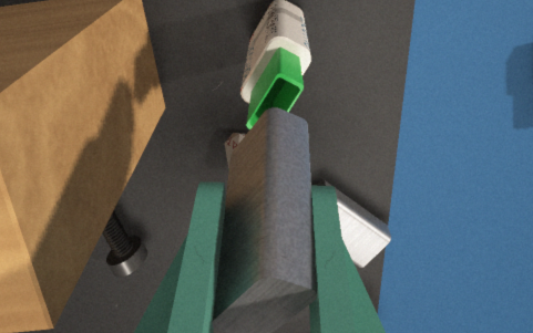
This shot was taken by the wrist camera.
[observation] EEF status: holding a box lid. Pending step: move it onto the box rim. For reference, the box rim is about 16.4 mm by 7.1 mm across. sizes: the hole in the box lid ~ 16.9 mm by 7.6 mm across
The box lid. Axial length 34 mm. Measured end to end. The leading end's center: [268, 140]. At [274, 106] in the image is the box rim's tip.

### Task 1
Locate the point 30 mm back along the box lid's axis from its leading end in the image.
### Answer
[263, 282]
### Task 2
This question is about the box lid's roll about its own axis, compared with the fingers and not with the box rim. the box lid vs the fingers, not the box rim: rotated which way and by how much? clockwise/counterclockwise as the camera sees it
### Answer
clockwise, 28°
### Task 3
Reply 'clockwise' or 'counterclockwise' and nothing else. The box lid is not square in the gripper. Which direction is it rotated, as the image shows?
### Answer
clockwise
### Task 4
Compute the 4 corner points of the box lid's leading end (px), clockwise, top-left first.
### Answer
[270, 103], [312, 121], [266, 172], [227, 157]
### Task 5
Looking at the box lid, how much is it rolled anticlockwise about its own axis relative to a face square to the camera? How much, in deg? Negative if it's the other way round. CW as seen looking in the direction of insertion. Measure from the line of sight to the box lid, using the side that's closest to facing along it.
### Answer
-28
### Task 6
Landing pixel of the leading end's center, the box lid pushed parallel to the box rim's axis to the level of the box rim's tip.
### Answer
[269, 115]
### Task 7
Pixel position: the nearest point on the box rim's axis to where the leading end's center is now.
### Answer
[274, 130]
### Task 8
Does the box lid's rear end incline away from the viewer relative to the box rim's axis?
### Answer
yes
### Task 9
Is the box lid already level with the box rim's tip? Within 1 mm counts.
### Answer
no
